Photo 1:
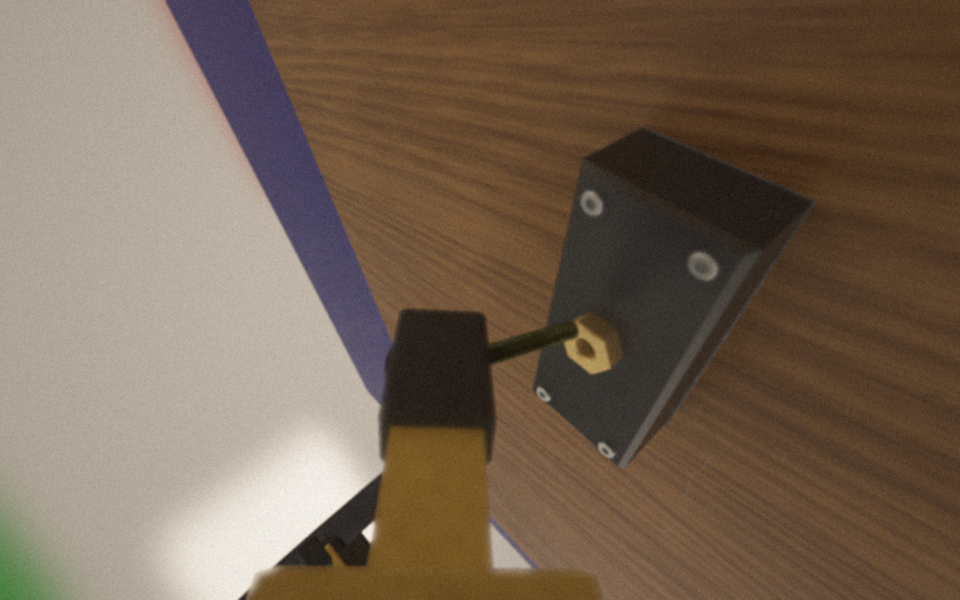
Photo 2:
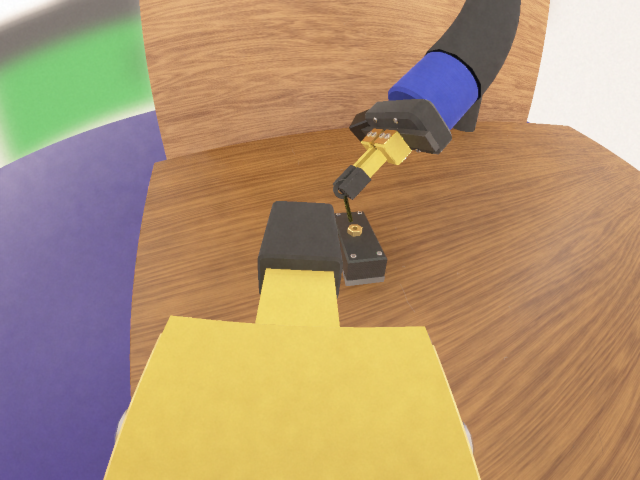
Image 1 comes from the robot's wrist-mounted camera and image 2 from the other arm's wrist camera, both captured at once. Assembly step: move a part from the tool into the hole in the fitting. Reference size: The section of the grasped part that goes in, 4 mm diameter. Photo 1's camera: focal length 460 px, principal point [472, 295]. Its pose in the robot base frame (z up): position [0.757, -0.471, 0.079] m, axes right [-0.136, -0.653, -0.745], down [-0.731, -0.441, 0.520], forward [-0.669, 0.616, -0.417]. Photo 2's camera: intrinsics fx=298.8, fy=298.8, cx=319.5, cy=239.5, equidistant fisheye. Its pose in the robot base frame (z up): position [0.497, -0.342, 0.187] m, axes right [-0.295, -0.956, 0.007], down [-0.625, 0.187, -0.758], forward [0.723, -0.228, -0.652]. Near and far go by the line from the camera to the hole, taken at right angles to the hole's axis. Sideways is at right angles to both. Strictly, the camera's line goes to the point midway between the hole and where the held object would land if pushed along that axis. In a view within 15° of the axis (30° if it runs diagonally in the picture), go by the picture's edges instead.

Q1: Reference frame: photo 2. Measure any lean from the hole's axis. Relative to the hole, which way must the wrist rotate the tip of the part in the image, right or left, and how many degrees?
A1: Left, 16 degrees
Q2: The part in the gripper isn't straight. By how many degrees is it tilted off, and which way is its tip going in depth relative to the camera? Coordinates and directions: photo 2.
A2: 7°, tip toward the camera
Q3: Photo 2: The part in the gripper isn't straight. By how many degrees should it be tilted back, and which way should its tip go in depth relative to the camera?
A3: 7°, tip away from the camera
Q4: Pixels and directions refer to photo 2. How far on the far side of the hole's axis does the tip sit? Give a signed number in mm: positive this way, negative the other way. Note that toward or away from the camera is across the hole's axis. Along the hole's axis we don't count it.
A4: 6
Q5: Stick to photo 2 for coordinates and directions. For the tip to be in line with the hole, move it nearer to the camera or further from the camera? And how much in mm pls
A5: Nearer, 6 mm
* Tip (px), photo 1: [572, 329]
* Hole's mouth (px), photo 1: [583, 349]
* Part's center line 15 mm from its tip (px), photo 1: [511, 348]
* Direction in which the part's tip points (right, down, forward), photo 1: [0.86, -0.20, 0.47]
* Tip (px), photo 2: [350, 221]
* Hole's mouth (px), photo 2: [355, 227]
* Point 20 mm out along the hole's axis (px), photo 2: [356, 207]
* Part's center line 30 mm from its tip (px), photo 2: [343, 189]
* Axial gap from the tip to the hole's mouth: 3 mm
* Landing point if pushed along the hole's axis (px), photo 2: [350, 223]
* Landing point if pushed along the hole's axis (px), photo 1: [581, 322]
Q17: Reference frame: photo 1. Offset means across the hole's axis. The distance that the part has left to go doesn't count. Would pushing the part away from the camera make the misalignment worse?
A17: No
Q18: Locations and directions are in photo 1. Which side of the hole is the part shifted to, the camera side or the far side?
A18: The camera side, 5 mm.
